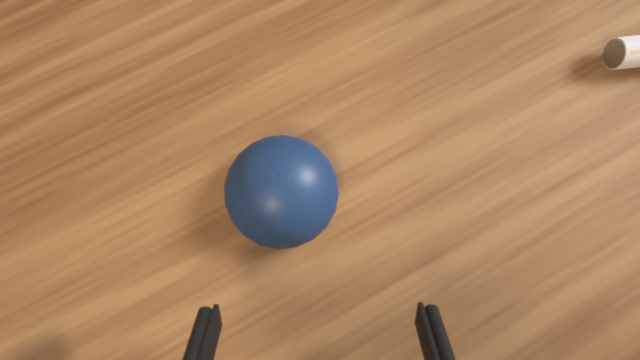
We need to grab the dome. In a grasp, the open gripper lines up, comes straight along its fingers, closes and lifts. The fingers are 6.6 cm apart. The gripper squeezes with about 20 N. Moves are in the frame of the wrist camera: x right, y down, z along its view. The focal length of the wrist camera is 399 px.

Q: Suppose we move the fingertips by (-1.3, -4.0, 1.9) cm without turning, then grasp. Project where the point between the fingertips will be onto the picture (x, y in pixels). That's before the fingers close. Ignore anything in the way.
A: (284, 193)

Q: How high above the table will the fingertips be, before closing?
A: 1.8 cm

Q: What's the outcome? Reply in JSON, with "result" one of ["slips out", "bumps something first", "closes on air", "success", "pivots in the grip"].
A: {"result": "slips out"}
